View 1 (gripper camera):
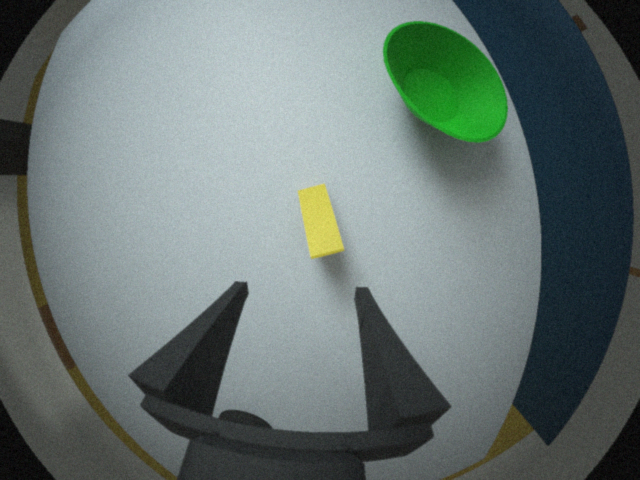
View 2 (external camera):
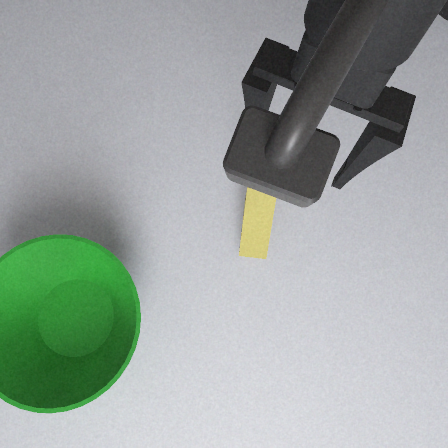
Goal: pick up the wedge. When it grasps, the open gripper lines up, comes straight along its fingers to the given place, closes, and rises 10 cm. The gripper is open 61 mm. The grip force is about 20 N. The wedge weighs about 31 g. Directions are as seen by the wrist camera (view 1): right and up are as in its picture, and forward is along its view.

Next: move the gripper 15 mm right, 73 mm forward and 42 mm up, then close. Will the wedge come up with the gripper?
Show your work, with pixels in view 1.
Open fingertips: [290, 222] and [359, 225]
Their height above the table: 10 mm
Way in: clear.
The fingers overlap it by 34 mm from their tips.
Width at the pads: 31 mm
Once gripped, the pads press on it head-on.
Weight: about 31 g
Center of mass: [321, 226]
The pads can hold that.
Answer: Yes

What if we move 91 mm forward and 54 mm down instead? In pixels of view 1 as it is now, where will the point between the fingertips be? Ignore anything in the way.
[309, 322]

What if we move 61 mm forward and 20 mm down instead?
[307, 297]
